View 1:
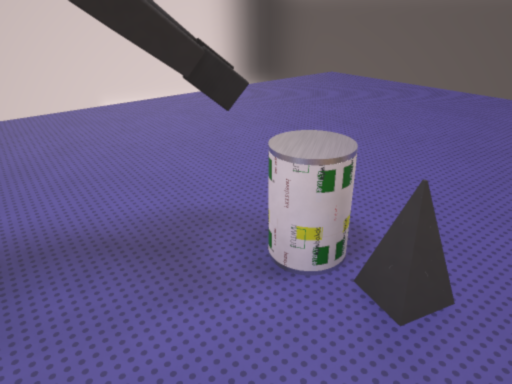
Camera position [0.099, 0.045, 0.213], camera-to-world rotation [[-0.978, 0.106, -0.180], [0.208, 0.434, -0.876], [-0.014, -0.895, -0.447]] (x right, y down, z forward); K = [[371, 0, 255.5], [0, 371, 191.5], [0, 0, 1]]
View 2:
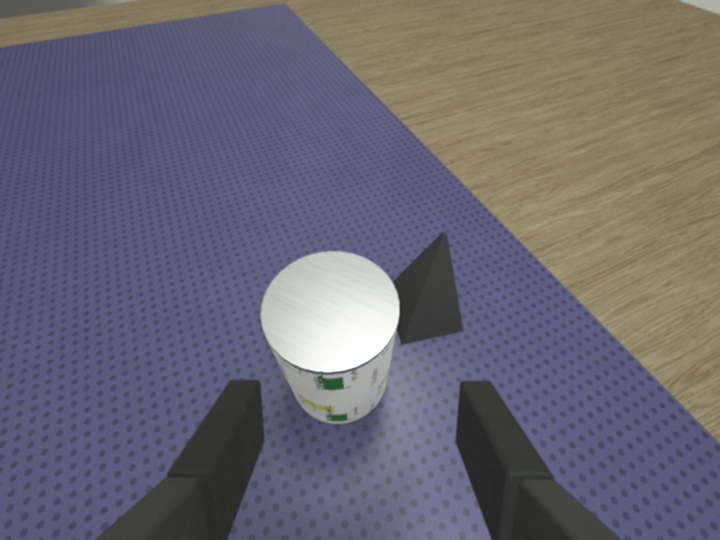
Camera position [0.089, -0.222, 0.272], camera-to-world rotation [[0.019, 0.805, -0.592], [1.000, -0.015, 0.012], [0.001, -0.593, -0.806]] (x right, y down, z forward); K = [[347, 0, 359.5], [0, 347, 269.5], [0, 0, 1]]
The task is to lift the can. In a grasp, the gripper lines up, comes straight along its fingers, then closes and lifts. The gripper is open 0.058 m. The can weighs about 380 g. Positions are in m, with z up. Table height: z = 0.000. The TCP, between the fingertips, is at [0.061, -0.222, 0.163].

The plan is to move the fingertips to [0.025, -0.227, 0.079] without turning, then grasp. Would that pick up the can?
No.

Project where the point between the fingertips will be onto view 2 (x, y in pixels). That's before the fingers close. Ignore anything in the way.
[348, 383]

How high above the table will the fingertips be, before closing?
0.079 m

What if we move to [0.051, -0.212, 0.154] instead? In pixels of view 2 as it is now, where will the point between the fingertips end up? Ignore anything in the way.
[388, 385]

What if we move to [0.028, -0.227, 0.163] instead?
[343, 315]

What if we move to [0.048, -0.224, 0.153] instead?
[352, 380]

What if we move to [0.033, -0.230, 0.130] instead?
[339, 361]

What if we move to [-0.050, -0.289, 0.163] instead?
[217, 174]

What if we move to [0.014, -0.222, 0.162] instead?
[357, 284]

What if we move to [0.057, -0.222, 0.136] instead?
[359, 418]
